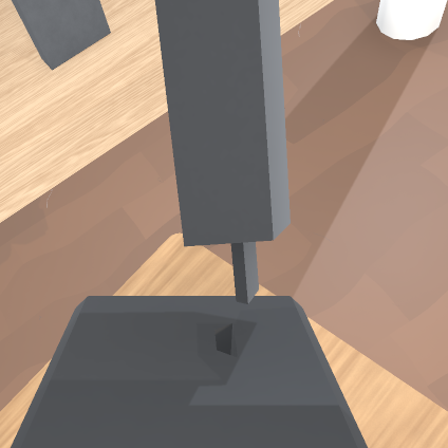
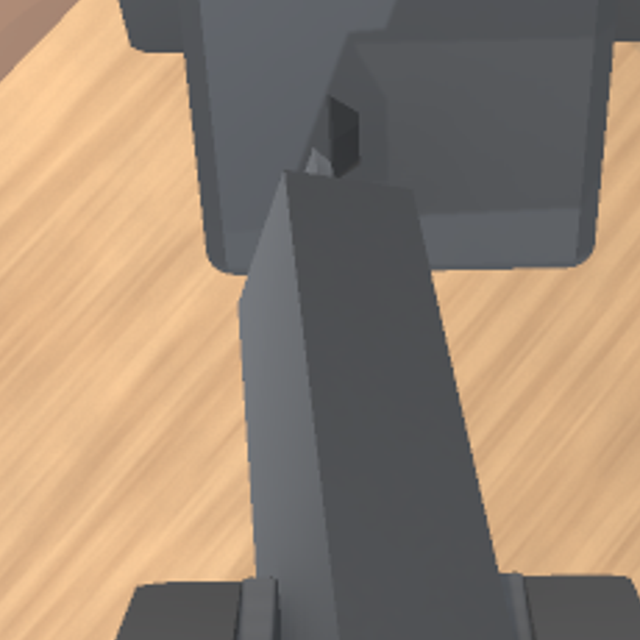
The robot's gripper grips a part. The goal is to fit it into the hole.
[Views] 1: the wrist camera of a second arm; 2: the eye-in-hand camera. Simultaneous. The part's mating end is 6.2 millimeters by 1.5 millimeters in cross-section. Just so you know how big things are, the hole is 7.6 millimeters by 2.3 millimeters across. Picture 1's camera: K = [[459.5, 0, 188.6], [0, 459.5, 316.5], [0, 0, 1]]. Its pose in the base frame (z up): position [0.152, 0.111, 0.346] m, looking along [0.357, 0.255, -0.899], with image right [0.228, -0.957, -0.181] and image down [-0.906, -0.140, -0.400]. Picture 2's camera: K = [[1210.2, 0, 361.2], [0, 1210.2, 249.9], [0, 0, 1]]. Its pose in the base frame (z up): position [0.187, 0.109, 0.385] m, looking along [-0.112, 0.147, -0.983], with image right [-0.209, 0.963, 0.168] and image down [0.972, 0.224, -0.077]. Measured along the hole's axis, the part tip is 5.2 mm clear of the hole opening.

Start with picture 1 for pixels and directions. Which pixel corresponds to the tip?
[247, 297]
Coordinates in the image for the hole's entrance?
[225, 339]
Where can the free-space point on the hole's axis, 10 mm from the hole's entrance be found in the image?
[229, 258]
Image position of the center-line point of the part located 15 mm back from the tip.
[235, 154]
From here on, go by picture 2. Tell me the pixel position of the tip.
[312, 180]
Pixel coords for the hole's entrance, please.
[344, 139]
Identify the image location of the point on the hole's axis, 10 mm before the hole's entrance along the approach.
[342, 208]
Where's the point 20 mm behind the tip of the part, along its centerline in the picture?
[343, 401]
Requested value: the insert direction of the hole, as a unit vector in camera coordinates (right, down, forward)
[0.00, -0.54, 0.84]
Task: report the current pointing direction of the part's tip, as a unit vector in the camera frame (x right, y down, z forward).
[-0.12, -0.70, 0.70]
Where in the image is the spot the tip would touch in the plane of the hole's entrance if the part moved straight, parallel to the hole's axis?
[314, 146]
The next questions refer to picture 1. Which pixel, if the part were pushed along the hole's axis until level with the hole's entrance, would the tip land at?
[244, 337]
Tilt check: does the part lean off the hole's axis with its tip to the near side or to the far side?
near side
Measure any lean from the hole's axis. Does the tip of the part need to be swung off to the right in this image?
No.
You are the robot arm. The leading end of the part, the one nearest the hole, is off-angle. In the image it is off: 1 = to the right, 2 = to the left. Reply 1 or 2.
1
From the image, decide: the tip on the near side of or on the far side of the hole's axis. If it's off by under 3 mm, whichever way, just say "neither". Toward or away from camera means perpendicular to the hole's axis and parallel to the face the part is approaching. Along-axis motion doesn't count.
neither
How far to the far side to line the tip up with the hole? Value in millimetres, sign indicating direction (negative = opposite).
-1
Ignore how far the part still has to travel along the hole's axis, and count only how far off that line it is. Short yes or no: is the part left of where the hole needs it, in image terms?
No
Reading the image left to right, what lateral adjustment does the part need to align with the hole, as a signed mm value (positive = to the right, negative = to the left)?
-2 mm
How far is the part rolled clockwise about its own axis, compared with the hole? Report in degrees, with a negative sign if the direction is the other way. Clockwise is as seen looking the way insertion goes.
18
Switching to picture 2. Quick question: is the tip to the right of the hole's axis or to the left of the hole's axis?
left
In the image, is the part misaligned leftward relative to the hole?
Yes
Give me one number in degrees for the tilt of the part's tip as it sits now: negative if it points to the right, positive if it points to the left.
+8°
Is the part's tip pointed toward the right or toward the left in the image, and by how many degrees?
Toward the left, 8°
